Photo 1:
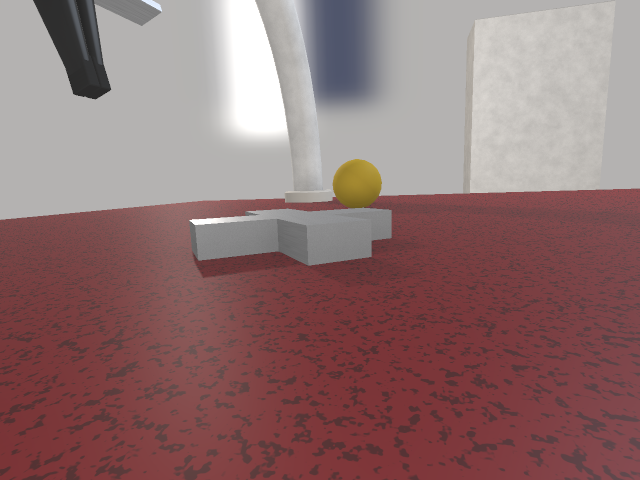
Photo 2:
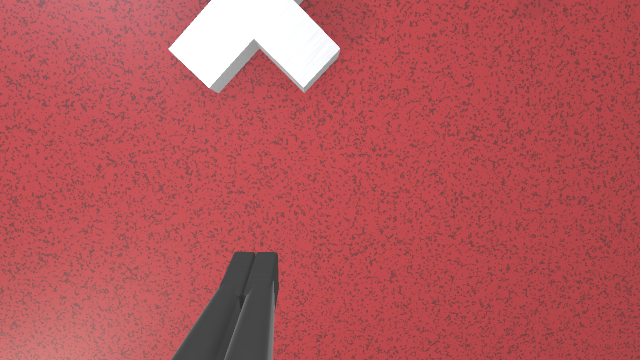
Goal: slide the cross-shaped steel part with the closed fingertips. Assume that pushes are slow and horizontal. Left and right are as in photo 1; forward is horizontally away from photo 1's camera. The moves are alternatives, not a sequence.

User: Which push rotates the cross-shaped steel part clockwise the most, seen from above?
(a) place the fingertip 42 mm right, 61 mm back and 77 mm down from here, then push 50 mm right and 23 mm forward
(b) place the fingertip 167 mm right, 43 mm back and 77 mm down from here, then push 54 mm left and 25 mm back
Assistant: (b)

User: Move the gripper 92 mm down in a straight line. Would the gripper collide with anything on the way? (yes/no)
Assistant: yes

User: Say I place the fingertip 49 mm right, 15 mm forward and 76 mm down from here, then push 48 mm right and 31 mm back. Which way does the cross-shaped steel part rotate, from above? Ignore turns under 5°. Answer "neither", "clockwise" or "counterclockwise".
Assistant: clockwise

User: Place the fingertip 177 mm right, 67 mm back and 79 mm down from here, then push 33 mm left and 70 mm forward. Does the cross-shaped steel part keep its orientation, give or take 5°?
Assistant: No

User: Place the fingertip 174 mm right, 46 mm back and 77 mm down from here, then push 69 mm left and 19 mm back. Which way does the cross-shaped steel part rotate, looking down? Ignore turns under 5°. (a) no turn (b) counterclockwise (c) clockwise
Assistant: c

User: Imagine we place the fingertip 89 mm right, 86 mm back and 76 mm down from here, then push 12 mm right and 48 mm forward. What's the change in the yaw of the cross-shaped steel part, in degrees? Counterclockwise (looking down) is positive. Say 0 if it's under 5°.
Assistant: -15

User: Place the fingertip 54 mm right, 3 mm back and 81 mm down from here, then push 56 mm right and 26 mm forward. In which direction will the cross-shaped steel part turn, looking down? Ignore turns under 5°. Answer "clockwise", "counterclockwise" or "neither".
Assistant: clockwise

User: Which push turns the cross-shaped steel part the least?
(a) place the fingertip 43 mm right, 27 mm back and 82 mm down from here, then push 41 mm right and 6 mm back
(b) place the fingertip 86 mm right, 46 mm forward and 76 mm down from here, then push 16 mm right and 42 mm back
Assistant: (b)

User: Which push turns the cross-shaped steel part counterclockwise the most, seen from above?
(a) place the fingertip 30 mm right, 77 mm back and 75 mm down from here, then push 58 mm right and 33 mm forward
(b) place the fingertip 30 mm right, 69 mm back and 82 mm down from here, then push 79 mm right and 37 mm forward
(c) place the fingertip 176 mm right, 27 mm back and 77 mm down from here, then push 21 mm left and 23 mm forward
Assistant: (c)
